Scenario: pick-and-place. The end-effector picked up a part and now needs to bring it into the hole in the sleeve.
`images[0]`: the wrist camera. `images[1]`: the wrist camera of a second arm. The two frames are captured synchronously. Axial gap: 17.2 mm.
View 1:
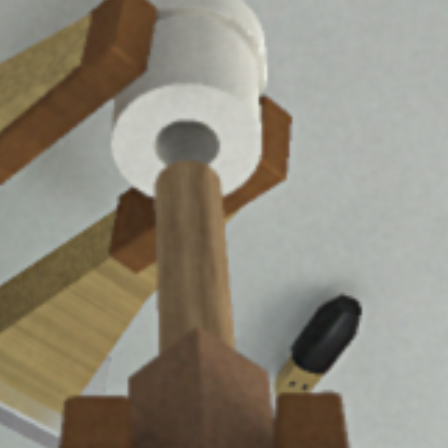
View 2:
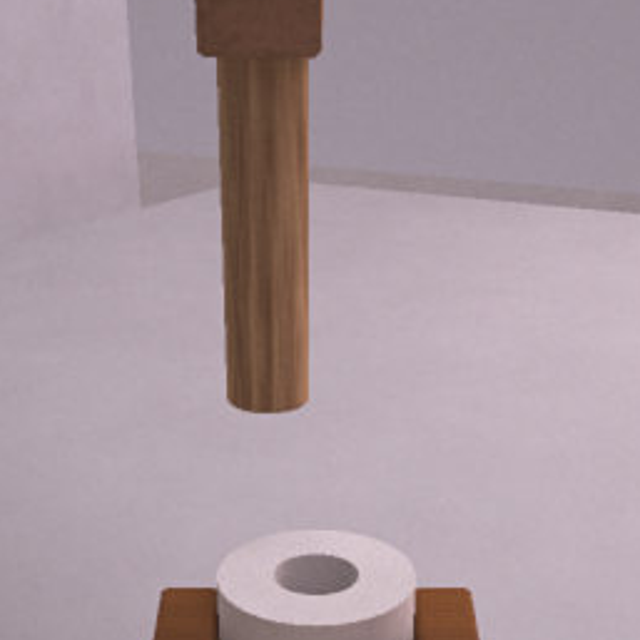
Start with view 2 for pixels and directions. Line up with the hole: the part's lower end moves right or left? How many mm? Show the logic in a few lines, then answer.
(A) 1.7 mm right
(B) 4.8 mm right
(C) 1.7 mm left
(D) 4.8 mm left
Leading end at (268, 401), hole at (316, 574)
Gap along the axis ≈ 17.2 mm
Pushed straight in, it lands at (271, 550)
Its miss has a component of 44.8 px left
Scale that way ≈ 9.29 px/mm
Offset = 44.8 / 9.29 = 4.8 mm
=> B

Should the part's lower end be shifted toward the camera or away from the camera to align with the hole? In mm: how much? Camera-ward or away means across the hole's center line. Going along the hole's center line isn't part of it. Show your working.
View 2: leading end at (268, 401), hole at (316, 574)
View 1: leading end at (187, 184), hole at (187, 146)
Let g be the gap along the axis, d the offset away from view 2's camera, and s the offset to the right in view 2
s ≈ -4.8 mm
In view 2 it looks 17.7 mm out along the axis: 0.88 g + 0.48 d + 0.01 s = 17.7
In view 1 it looks 4.8 mm out along the axis: 0.61 g - 0.59 d + 0.53 s = 4.8
Solving: g = 17.2 mm, d = 5.4 mm
=> 5.4 mm toward

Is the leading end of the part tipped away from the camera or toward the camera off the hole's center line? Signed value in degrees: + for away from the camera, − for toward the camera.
-2

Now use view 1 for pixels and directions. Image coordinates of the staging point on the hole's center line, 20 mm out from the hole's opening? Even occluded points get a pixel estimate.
(188, 242)

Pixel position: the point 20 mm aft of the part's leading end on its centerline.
(193, 292)

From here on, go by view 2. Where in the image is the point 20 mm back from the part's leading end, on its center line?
(265, 200)

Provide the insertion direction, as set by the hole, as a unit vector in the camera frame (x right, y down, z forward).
[0.00, 0.89, 0.46]

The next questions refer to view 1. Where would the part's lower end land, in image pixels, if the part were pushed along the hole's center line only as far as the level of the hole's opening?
(186, 103)
